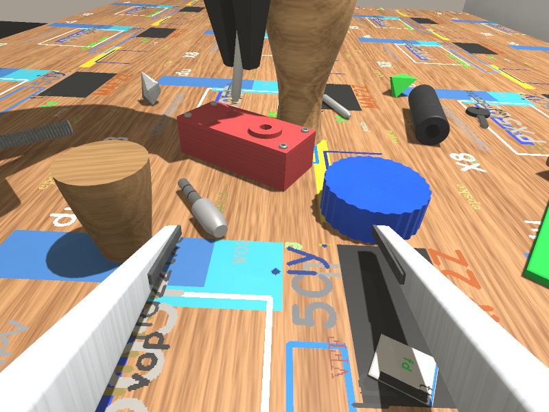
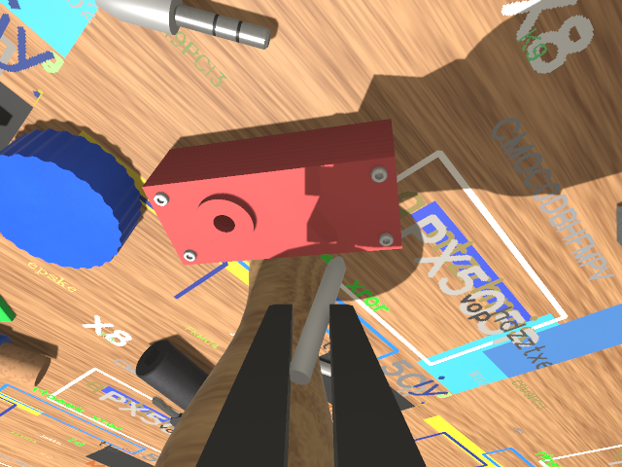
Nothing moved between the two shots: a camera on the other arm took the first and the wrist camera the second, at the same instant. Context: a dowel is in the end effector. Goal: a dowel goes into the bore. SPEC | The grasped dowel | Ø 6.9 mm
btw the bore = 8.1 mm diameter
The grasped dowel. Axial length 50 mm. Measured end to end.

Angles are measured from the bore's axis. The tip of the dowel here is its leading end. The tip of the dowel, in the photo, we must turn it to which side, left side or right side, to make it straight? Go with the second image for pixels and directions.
left
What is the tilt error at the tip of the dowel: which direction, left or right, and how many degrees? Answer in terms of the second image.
Right, 10°
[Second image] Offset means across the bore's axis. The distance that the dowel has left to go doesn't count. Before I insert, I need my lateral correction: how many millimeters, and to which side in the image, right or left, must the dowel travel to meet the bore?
44.1 mm, left
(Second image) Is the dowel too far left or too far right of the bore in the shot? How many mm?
Right, 44.1 mm
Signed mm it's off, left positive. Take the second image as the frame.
-44.1 mm
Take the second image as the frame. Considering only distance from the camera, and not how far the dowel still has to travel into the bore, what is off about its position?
It is too far from the camera
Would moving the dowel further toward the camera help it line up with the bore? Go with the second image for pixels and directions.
Yes
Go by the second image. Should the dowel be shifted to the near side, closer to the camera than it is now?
Yes
